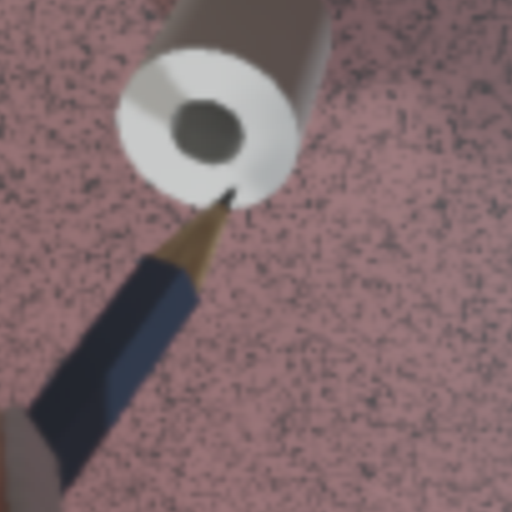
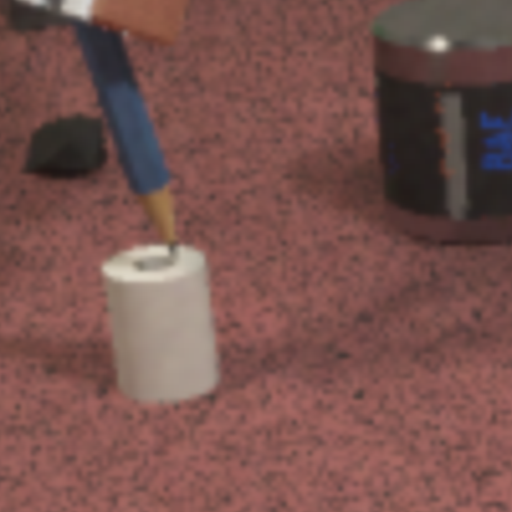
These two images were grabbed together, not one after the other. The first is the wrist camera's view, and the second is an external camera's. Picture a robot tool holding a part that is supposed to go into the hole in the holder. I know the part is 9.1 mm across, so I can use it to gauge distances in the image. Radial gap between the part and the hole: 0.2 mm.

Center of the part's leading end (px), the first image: [234, 188]
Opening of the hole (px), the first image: [207, 132]
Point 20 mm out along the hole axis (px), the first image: [163, 226]
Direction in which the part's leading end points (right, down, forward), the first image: [0.56, -0.63, 0.54]
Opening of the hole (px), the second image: [154, 263]
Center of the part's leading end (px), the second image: [175, 258]
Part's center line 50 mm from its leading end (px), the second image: [106, 56]
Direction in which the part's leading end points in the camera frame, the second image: [0.16, 0.82, 0.55]
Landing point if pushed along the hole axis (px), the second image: [177, 269]
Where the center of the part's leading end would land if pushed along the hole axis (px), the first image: [239, 176]
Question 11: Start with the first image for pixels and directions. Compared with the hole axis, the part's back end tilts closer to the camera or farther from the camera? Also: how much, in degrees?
Farther, 8.8°
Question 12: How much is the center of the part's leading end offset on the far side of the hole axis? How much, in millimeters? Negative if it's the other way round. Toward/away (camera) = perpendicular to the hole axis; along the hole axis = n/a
4.2
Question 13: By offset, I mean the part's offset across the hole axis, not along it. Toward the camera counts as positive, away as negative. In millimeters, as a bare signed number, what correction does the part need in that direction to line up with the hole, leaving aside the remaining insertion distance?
4.2
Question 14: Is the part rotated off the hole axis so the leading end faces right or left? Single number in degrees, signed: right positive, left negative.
9.2
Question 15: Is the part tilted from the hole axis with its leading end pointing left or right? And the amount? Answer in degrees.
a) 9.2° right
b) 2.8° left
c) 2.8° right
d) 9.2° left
a
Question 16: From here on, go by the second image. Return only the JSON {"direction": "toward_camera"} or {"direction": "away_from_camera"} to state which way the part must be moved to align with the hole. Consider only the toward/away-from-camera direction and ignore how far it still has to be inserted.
{"direction": "away_from_camera"}
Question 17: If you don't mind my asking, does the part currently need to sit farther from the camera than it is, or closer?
farther
